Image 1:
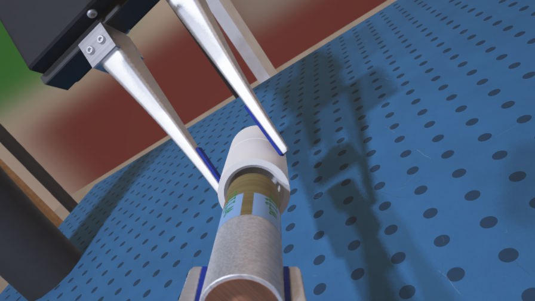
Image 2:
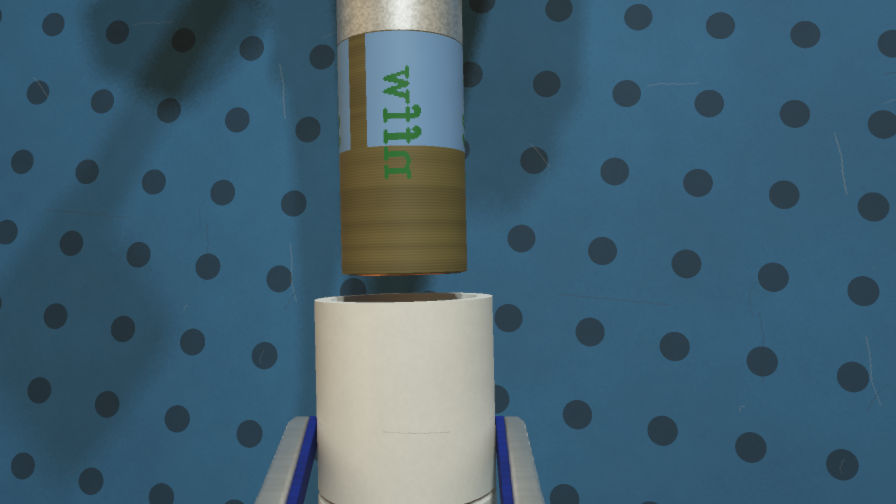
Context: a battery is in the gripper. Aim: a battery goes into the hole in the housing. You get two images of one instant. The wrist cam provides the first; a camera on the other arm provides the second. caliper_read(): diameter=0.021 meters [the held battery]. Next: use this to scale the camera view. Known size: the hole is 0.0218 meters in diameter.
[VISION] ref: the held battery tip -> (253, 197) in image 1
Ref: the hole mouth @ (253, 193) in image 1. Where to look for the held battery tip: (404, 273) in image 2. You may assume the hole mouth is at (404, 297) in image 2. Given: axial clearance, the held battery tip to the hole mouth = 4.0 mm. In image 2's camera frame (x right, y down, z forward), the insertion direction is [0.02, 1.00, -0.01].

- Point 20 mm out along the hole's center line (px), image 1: (251, 214)
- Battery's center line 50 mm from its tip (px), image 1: (246, 266)
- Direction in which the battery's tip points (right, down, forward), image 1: [0.01, -0.29, 0.96]
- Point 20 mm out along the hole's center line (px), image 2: (401, 178)
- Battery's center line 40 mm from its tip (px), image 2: (400, 35)
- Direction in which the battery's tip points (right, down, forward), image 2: [0.02, 1.00, 0.00]
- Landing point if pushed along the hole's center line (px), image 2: (405, 297)
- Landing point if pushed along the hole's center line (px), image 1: (253, 193)
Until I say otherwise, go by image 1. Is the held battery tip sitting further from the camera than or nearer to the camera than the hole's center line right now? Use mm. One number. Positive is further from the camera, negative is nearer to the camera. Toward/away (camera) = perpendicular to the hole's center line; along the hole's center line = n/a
0
